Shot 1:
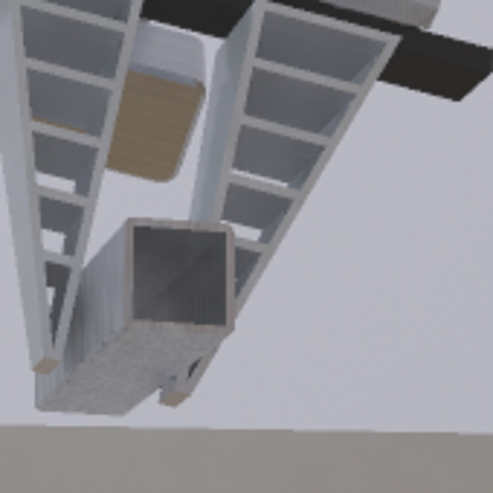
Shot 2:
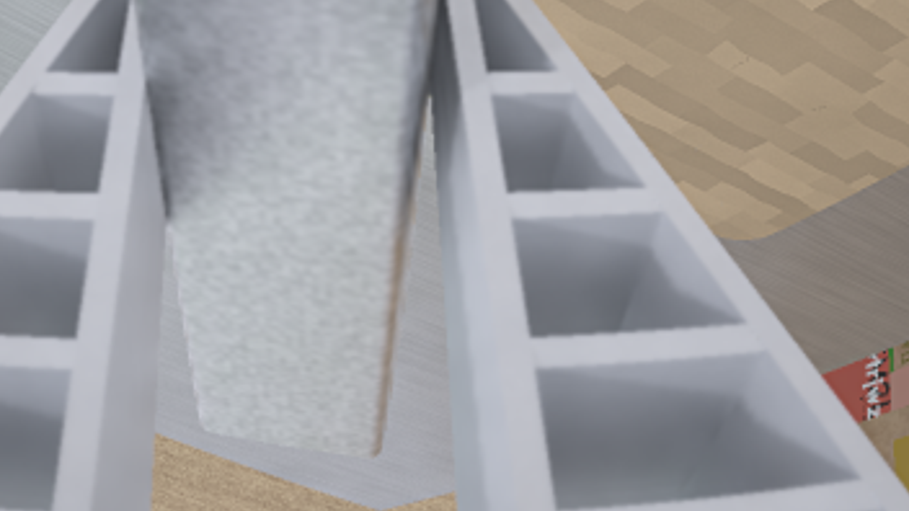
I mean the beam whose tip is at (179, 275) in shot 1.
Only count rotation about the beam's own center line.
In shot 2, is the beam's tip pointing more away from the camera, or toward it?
Away
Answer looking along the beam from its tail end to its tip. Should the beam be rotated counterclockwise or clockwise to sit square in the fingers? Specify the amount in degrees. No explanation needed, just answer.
Counterclockwise, 11 deg
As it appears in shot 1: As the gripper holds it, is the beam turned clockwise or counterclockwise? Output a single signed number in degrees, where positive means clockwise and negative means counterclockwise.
-11
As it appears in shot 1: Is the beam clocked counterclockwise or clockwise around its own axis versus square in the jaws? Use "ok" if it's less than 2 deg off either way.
Counterclockwise
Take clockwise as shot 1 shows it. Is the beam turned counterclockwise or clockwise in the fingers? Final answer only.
Counterclockwise
